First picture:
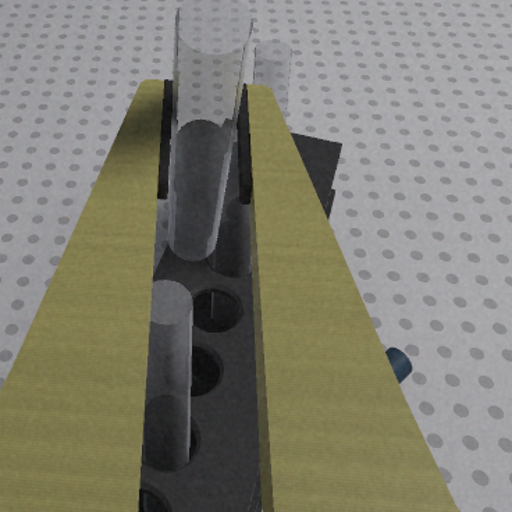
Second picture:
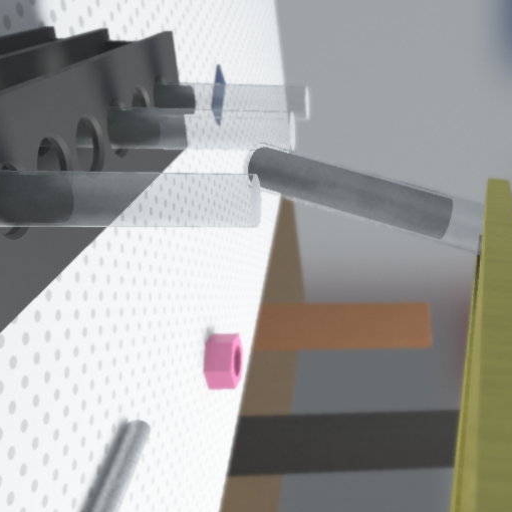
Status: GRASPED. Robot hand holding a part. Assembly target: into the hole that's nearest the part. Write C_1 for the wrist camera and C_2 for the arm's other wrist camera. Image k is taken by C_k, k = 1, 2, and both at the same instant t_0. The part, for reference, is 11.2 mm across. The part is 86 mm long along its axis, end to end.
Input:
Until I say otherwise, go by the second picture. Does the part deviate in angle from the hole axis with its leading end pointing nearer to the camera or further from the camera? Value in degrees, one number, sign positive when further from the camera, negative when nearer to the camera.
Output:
18

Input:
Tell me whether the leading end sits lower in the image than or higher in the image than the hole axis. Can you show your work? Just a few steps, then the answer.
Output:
Leading end at (254, 164), hole at (56, 169)
Gap along the axis ≈ 43.1 mm
Pushed straight in, it lands at (59, 161)
Its miss has a component of 8.0 px toward the top of the picture
Scale that way ≈ 4.48 px/mm
Offset = 8.0 / 4.48 = 1.8 mm
So: Higher

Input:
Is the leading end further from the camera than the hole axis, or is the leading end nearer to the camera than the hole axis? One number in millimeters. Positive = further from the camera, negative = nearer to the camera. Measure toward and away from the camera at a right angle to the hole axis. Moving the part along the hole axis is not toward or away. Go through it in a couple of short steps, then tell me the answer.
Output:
The second picture: leading end at (254, 164), hole at (56, 169)
The first picture: leading end at (192, 238), hole at (191, 367)
Let g be the gap along the axis, d the offset away from the second picture's camera, and s the offset downward in the second picture
s ≈ -1.8 mm
In the second picture it looks 39.9 mm out along the axis: 0.91 g + 0.42 d = 39.9
In the first picture it looks -0.5 mm across the axis (right is positive): 0.55 d + 0.83 s = -0.5
Solving: g = 43.0 mm, d = 1.8 mm
So: 1.8

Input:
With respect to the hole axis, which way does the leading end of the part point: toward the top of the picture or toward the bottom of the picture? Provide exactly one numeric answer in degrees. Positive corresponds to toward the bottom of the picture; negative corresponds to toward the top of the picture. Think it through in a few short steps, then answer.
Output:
Leading end at (254, 164)
50 mm back along its center line: (454, 221)
If it were straight, that would be at (465, 167)
The difference has a component of 51.8 px toward the bottom of the picture
At about 4.29 px/mm, that's 51.8 / 4.29 = 12.1 mm
Its back end leans asin(12.1 / 50) = 14° that way, so its leading end points toward the top of the picture
So: -14

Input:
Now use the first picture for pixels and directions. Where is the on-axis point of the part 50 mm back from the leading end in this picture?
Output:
(202, 137)

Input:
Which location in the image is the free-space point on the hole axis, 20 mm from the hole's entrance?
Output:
(192, 315)

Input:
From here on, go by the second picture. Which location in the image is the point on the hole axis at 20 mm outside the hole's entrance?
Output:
(149, 170)

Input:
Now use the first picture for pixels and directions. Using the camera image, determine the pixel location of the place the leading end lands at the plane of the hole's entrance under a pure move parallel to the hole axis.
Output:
(189, 359)

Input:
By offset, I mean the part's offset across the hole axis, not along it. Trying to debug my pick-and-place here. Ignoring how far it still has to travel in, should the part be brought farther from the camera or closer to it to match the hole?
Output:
Closer

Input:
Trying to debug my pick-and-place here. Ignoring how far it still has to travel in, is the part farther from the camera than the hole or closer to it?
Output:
Farther
